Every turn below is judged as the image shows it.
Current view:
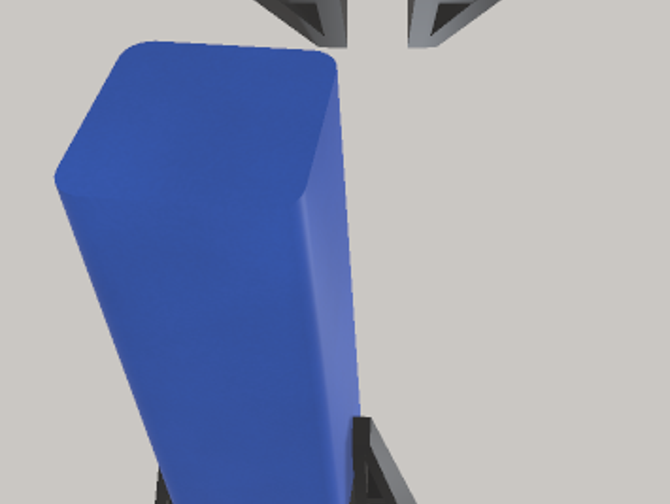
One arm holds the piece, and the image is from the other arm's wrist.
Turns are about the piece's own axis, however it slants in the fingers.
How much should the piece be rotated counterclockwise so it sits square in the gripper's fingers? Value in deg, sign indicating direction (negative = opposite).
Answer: 6
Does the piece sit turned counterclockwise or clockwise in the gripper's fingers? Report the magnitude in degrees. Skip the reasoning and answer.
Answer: 6° clockwise
